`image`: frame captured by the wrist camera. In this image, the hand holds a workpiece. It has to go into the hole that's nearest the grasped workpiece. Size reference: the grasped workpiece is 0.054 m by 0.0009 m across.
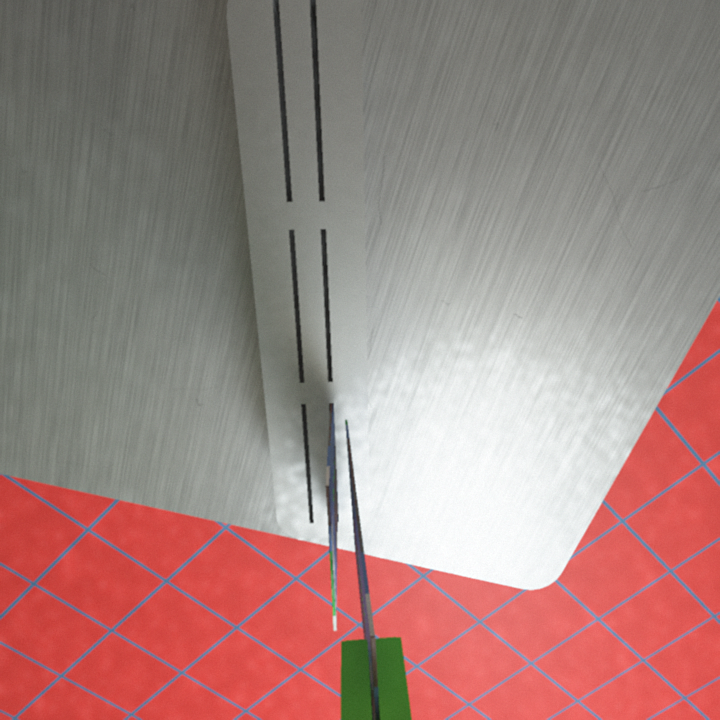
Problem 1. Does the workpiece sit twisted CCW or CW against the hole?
It sits twisted 2° CCW.

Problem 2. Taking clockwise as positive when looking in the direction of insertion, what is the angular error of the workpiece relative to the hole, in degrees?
-2°

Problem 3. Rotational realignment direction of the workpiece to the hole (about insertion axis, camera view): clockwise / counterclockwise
clockwise

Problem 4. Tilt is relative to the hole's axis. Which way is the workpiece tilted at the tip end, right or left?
Left

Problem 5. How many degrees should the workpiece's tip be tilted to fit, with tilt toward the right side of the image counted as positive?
3°

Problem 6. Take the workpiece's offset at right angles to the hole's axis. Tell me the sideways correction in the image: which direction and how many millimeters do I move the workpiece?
Left, 16.8 mm

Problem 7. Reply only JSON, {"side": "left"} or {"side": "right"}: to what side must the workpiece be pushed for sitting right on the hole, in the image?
{"side": "left"}
